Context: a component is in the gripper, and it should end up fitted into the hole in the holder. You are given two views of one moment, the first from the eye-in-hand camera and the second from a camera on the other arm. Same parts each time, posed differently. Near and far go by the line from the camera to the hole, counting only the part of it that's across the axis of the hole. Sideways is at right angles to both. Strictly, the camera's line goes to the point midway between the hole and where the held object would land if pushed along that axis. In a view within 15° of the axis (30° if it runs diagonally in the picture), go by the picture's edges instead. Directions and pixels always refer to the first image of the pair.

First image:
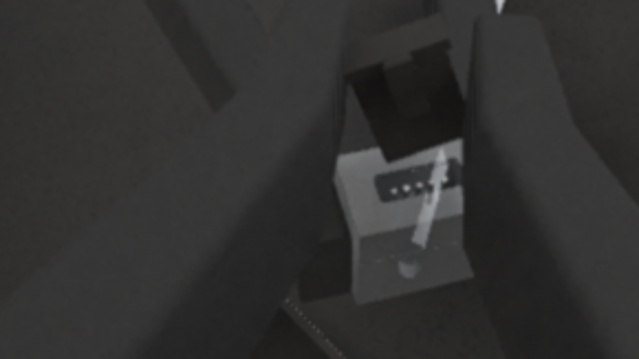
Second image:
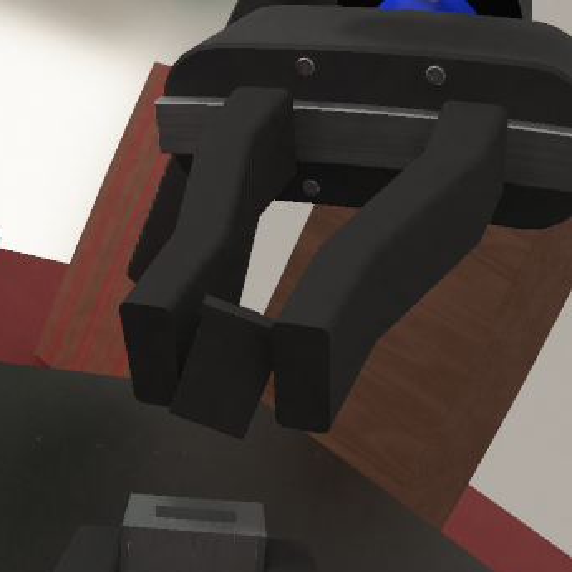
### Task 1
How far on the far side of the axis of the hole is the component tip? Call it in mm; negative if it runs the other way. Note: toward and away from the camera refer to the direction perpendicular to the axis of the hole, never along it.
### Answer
-2.7
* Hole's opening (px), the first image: (420, 180)
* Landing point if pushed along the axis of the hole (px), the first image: (420, 195)
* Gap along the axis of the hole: 15.3 mm

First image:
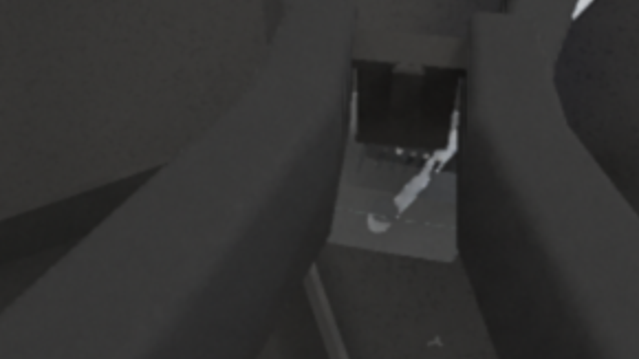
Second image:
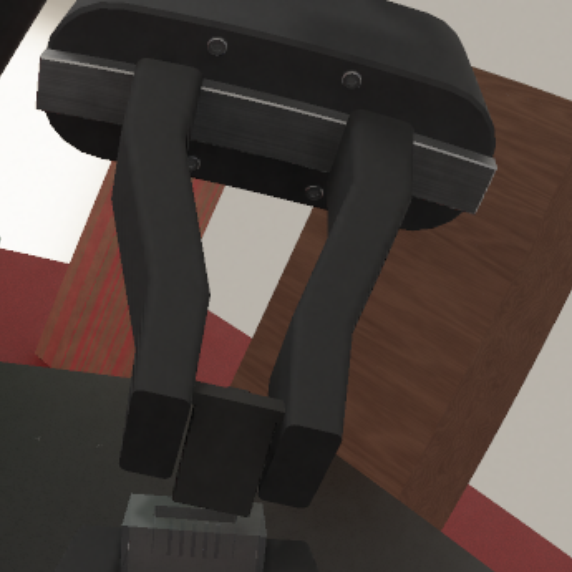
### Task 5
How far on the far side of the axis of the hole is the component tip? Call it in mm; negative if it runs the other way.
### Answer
0.0
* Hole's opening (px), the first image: (414, 149)
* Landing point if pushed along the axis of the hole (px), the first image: (399, 142)
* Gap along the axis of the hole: 2.3 mm

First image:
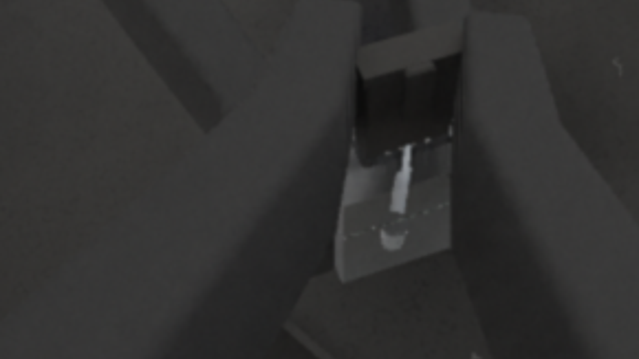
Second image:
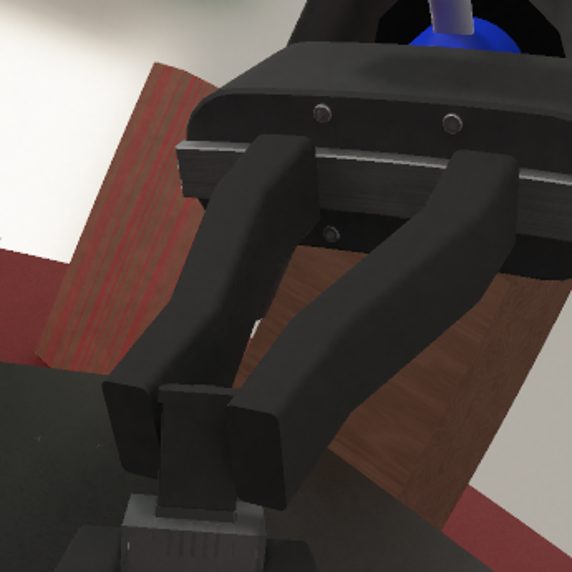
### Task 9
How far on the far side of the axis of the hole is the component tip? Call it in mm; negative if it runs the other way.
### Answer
0.0
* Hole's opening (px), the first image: (401, 141)
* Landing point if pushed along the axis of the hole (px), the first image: (401, 141)
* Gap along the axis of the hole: 1.7 mm
